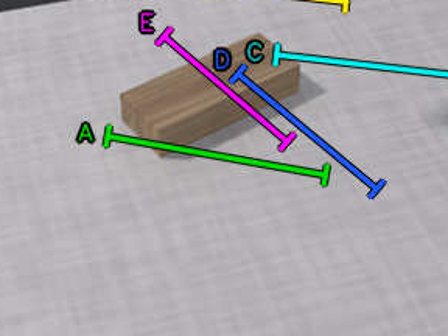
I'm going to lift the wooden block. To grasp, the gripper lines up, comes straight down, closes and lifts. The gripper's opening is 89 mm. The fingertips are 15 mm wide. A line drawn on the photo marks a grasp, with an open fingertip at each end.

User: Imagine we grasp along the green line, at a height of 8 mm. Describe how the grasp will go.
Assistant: A finger catches its edge, and pushes it aside.
